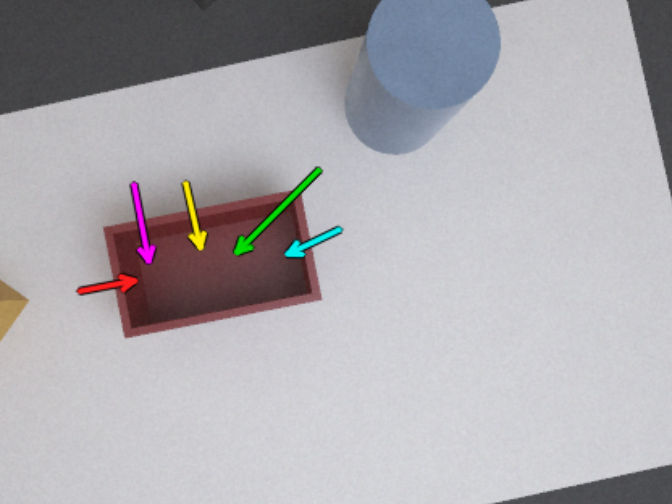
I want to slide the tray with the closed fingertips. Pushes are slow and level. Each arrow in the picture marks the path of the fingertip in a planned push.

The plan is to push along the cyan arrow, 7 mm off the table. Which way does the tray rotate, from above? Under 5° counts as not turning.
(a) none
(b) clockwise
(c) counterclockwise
a
